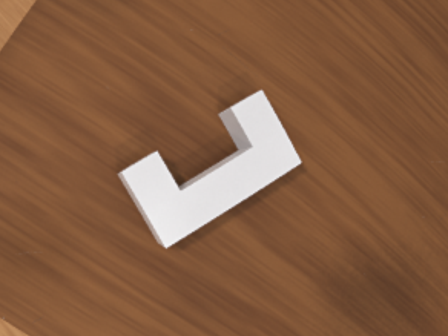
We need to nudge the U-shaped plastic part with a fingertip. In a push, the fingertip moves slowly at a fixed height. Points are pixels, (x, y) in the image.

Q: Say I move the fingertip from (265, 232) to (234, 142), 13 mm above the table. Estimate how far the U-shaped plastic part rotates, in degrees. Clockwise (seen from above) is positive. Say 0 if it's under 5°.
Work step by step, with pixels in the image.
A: In the image, it goes mostly up.
The center of mass is at (214, 173).
The push's line passes right of the center of mass.
Pushing up, right of the center of mass, turns it counterclockwise.
Answer: -35
